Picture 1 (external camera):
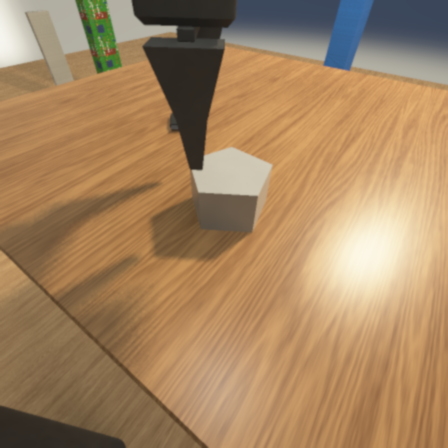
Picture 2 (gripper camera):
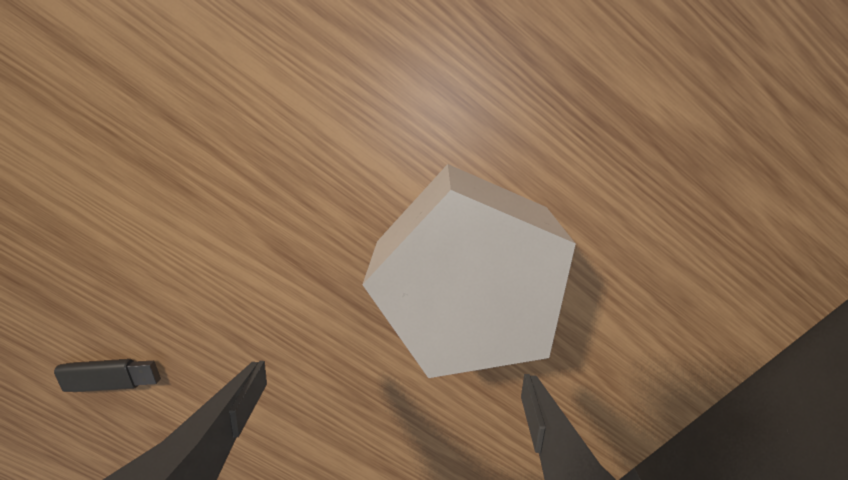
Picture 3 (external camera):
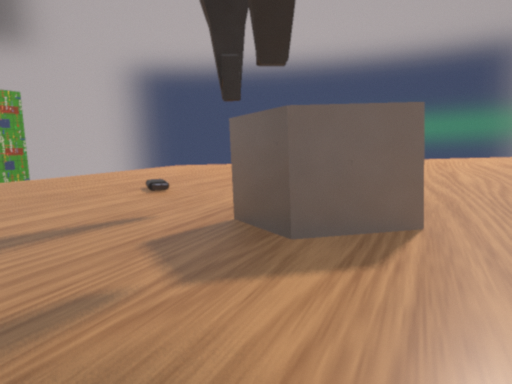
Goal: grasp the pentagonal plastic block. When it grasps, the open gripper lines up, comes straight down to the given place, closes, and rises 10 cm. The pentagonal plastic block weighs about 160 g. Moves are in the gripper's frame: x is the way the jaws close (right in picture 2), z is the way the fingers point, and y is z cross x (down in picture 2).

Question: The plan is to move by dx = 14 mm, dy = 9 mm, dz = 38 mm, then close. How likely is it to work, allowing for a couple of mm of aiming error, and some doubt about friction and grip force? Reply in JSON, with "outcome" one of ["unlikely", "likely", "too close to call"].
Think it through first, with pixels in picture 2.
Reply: Open fingertips: (328, 337) and (535, 347)
Their height above the table: 22 mm
Way in: clear.
The fingers overlap it by 23 mm from their tips.
They only catch its edge, so the first finger pushes it aside.
Answer: {"outcome": "unlikely"}

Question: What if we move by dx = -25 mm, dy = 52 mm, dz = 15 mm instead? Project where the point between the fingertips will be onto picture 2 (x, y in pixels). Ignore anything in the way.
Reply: (338, 451)

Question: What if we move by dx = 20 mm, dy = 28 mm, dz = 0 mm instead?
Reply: (443, 441)

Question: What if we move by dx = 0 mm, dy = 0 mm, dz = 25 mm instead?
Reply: (399, 338)

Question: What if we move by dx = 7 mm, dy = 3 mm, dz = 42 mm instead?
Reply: (418, 325)

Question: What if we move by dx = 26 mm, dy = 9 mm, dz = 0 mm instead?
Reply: (463, 402)

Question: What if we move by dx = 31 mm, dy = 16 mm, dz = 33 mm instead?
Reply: (468, 364)

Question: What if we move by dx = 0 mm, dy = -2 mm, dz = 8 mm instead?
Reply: (396, 359)
